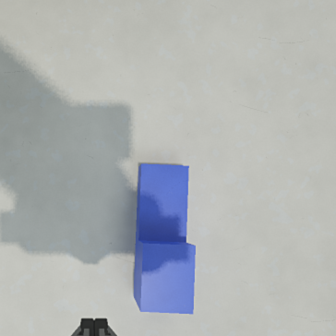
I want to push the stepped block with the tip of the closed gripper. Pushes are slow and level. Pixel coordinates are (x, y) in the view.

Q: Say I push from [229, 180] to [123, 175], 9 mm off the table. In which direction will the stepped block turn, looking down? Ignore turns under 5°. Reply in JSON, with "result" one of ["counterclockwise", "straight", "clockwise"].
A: {"result": "counterclockwise"}
